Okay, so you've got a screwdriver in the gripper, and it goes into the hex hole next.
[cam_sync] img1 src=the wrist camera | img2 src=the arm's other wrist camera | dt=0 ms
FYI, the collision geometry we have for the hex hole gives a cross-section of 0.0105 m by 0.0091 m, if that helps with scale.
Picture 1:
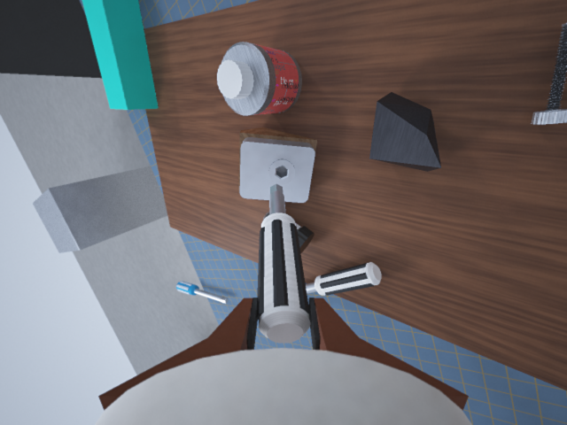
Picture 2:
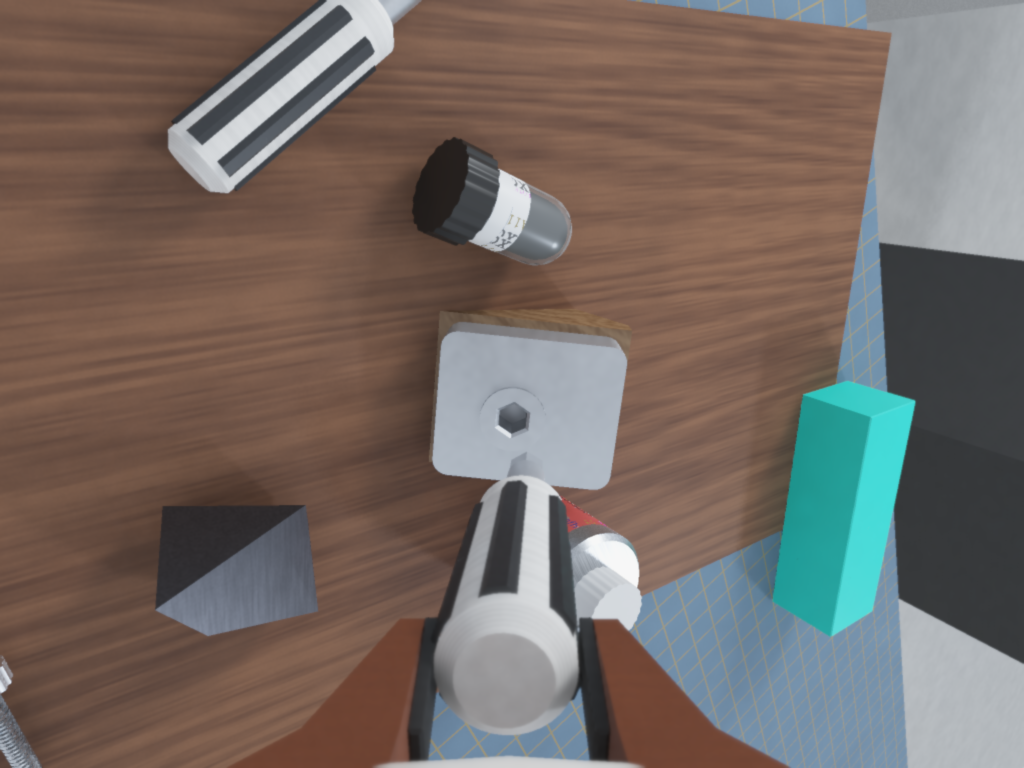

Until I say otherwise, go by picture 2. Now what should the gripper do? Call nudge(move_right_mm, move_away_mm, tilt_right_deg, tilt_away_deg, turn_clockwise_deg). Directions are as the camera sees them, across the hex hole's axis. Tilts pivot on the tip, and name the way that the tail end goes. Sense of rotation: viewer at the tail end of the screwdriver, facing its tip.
nudge(-4.8, -1.0, 2, 7, 6)
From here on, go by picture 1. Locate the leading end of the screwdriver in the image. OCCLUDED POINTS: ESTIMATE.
(276, 189)
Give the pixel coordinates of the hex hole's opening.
(282, 172)
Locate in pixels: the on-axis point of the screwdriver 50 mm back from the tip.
(279, 236)
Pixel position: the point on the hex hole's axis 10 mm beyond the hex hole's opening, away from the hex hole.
(282, 176)
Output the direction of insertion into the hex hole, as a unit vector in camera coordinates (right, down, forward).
[-0.03, -0.47, 0.88]
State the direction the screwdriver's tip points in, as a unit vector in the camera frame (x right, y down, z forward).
[-0.05, -0.58, 0.81]
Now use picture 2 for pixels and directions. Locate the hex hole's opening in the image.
(512, 420)
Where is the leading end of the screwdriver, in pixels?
(526, 468)
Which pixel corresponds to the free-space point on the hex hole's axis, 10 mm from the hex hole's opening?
(511, 430)
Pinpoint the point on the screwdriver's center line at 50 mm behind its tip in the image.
(520, 532)
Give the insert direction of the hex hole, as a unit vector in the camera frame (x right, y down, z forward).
[0.03, -0.27, 0.96]
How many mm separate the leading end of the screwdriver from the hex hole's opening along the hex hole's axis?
38.4 mm
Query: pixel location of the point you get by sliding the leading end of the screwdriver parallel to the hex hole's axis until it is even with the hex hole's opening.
(527, 423)
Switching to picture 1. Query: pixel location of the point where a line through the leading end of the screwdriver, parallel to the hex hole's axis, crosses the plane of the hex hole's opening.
(276, 171)
